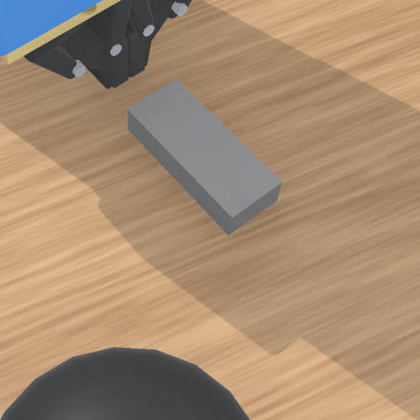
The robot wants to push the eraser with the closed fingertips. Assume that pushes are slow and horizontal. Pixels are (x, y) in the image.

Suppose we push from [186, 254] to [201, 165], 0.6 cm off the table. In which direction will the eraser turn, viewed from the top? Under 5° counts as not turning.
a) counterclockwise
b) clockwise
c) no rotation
a
